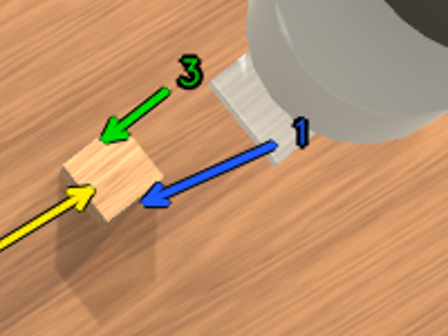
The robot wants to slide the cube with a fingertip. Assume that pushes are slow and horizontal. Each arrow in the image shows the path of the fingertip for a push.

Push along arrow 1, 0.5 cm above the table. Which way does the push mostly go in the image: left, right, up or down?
left

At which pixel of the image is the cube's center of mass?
(110, 175)

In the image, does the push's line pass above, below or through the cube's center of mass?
Below it

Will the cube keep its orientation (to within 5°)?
No
